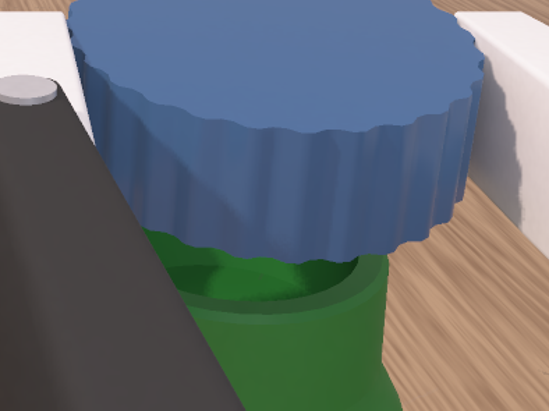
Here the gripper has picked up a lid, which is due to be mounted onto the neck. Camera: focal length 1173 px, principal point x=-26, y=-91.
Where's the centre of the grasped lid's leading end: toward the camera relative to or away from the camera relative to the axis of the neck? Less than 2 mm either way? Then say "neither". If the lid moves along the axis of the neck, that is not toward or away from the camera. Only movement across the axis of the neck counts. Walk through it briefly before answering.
Lower end at x=256, y=143, neck at x=227, y=234
Gap along the axis ≈ 12.5 mm
Pushed straight on, it lands at x=250, y=263
Its miss has a component of 26.5 px toward the camera
Scale that way ≈ 4.84 px/mm
Offset = 26.5 / 4.84 = 5.5 mm
So: toward
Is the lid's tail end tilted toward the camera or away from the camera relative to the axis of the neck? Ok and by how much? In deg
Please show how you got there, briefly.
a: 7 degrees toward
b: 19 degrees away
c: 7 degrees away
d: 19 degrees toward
Lower end at x=256, y=143
10 mm back along its center line: x=265, y=47
If it were straight, that would be at x=262, y=42
The difference has a component of 4.3 px toward the camera
At about 3.41 px/mm, that's 4.3 / 3.41 = 1.3 mm
Its tail end leans asin(1.3 / 10) = 7° that way, so its lower end points away from the camera
So: a
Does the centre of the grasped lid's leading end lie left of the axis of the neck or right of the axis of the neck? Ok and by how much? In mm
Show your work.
Lower end at x=256, y=143, neck at x=227, y=234
Gap along the axis ≈ 12.5 mm
Pushed straight on, it lands at x=250, y=263
Its miss has a component of 23.7 px right
Scale that way ≈ 10.38 px/mm
Offset = 23.7 / 10.38 = 2.3 mm
So: right, 2.3 mm
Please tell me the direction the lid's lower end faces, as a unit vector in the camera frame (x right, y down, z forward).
[0.00, 0.94, 0.34]
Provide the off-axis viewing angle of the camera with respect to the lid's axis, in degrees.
60 degrees
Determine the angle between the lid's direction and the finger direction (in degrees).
82 degrees
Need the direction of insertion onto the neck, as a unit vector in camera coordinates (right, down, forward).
[0.00, 0.98, 0.21]
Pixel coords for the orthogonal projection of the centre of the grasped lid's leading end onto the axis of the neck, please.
x=233, y=119
